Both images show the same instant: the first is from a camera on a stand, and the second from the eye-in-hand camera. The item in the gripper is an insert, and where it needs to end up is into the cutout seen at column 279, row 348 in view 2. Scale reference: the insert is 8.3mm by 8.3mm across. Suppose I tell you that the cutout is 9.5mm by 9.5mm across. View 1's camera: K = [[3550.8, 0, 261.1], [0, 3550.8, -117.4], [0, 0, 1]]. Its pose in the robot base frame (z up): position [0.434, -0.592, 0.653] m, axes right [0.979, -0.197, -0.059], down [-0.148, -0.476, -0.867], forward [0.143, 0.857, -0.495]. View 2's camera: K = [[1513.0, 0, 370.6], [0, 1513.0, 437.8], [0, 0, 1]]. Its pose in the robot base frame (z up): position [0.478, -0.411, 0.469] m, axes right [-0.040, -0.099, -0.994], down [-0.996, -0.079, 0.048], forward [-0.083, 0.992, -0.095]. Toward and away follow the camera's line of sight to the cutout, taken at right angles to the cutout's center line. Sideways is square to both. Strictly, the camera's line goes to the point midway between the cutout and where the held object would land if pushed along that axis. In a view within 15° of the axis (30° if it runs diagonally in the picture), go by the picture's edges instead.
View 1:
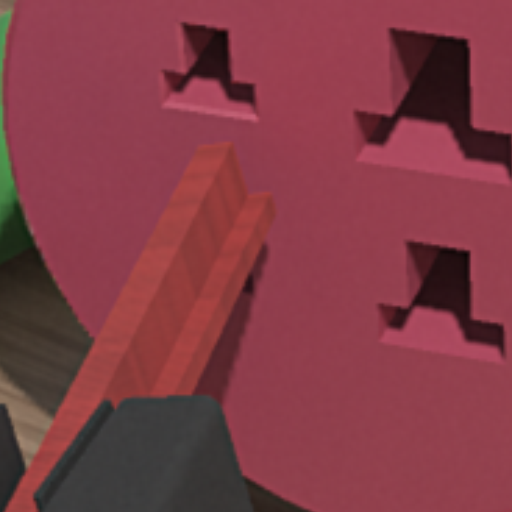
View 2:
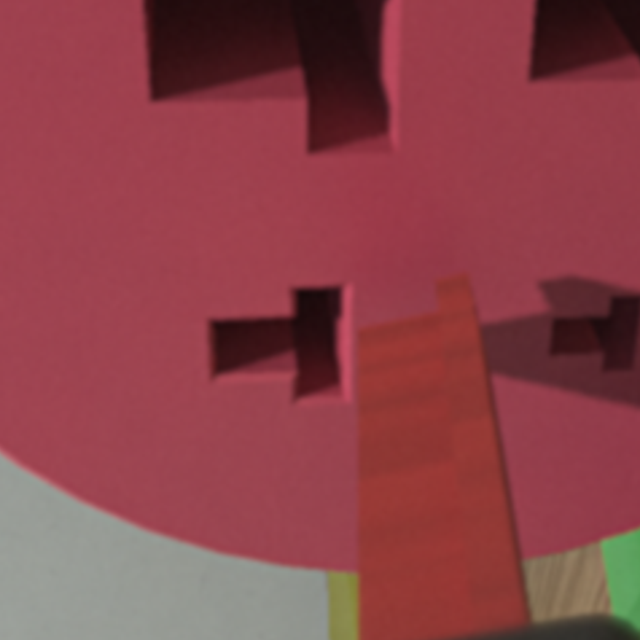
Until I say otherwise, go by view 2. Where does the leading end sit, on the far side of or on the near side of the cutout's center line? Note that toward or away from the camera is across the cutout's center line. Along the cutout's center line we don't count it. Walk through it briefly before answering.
View 2: leading end at (421, 338), cutout at (279, 348)
View 1: leading end at (226, 180), cutout at (206, 69)
Let g be the gap along the axis, d the offset away from view 2's camera, and s the offset to the right in view 2
s ≈ 10.0 mm
In view 2 it looks 0.3 mm out along the axis: 0.54 g + 0.84 d - 0.07 s = 0.3
In view 1 it looks 7.8 mm across the axis (right is positive): -0.76 d + 0.65 s = 7.8
Solving: g = 4.5 mm, d = -1.7 mm
Final answer: Near side

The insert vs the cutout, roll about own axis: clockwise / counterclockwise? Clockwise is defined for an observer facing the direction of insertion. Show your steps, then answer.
Across its leading end, its midline runs from (363, 350) to (480, 325)
Matched to the cutout, that would run from (361, 338) to (481, 338)
So it's rolled about 14° counterclockwise
Final answer: Counterclockwise

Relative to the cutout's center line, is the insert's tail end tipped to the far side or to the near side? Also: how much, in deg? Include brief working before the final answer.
If it were straight, the insert would be seen about 33° from end-on
It's seen about 26° from end-on
Its tail end leans 33 - 26 = 7° to the near side, so its leading end points to the far side
Final answer: 7 degrees to the near side

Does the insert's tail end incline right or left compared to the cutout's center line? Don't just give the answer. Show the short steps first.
Leading end at (421, 338)
30 mm back along its center line: (443, 587)
If it were straight, that would be at (495, 639)
The difference has a component of 44.6 px left
At about 18.95 px/mm, that's 44.6 / 18.95 = 2.4 mm
Its tail end leans asin(2.4 / 30) = 5° that way, so its leading end points right
Final answer: Left
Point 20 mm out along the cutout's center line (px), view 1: (129, 182)
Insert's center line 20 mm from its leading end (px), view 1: (174, 283)
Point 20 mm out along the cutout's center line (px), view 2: (298, 523)
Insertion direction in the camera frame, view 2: [-0.10, -0.59, 0.80]
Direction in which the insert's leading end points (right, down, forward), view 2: [-0.01, -0.49, 0.87]
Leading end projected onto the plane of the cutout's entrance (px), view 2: (413, 305)
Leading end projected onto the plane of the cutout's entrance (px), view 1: (242, 156)

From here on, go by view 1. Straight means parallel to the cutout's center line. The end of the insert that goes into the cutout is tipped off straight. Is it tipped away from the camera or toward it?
away

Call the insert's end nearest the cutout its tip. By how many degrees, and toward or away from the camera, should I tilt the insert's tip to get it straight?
8 degrees, toward the camera.

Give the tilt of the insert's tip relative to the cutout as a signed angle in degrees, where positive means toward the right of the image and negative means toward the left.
-3°

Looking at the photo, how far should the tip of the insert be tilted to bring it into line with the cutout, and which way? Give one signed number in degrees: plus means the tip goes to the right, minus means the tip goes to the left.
3°
